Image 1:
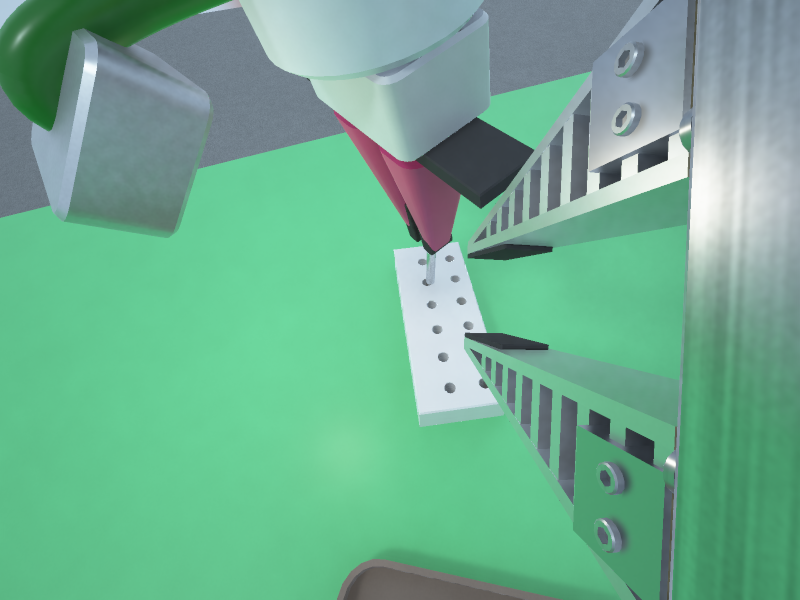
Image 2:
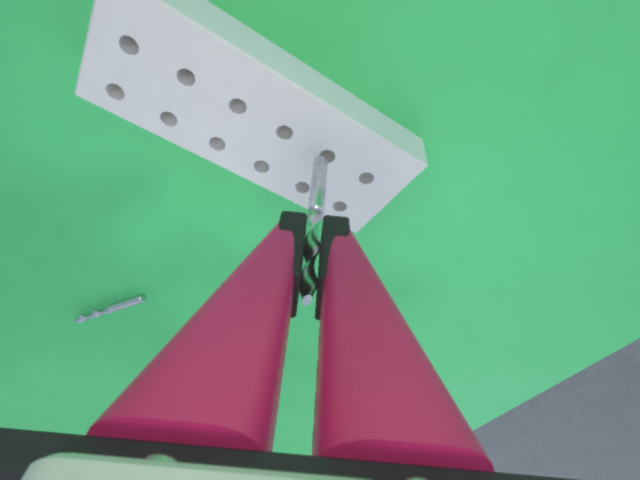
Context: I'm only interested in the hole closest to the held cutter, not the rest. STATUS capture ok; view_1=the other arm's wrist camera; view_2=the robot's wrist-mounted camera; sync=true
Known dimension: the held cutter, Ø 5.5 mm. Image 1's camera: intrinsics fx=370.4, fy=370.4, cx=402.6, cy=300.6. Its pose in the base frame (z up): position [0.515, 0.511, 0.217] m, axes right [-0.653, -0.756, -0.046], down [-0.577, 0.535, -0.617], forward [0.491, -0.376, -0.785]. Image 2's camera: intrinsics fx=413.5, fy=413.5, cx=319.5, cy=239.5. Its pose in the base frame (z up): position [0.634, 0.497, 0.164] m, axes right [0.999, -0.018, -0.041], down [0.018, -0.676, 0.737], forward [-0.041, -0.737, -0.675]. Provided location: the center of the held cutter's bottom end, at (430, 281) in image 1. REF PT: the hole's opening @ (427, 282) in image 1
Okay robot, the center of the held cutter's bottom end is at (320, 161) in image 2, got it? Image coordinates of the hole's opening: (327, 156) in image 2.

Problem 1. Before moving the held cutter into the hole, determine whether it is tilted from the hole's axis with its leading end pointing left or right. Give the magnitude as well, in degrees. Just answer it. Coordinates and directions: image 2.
right, 1 deg
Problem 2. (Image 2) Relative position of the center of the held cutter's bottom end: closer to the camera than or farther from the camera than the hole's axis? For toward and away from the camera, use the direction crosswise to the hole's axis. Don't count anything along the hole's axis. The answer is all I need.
farther
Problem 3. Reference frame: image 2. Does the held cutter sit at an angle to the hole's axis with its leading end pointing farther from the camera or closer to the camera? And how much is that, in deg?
0 deg
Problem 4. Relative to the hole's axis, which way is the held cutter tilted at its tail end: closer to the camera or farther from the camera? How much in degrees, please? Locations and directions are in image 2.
0 deg
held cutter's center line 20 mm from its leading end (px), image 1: (431, 260)
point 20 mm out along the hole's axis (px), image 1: (427, 260)
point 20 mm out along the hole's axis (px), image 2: (325, 191)
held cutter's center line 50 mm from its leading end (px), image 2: (310, 262)
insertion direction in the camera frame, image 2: [0.04, -0.74, 0.68]
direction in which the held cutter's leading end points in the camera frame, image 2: [0.06, -0.73, 0.68]
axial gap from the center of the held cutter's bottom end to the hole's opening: 1.8 mm
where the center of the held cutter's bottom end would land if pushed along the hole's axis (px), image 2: (321, 158)
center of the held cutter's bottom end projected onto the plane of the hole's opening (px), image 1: (430, 283)
